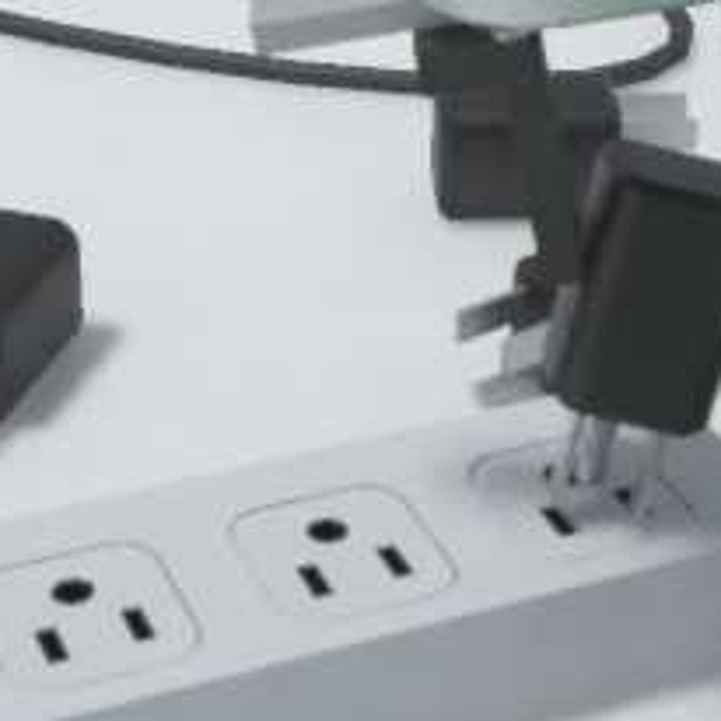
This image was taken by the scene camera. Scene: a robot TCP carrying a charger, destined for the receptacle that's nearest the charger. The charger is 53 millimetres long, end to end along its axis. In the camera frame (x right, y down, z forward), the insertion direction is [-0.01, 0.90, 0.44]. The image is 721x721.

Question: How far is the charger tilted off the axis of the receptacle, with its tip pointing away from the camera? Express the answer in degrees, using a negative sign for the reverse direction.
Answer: -12
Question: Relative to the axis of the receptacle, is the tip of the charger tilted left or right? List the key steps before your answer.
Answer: Tip at x=590, y=495
50 mm back along its center line: x=682, y=192
If it were straight, that would be at x=606, y=206
The difference has a component of 76.2 px right
At about 6.86 px/mm, that's 76.2 / 6.86 = 11.1 mm
Its top leans asin(11.1 / 50) = 13° that way, so its tip points left
=> left
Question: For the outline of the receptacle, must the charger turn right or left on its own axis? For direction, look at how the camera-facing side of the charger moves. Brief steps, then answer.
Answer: Across its tip, its midline runs from x=545, y=484 to x=634, y=505
Matched to the receptacle, that would run from x=551, y=493 to x=629, y=497
So it's rolled about 23° left
=> right
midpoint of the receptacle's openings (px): x=580, y=494
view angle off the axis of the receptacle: 56 degrees
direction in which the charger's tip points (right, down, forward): [-0.25, 0.93, 0.25]
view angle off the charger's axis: 69 degrees
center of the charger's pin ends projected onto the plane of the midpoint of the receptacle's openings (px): x=589, y=504
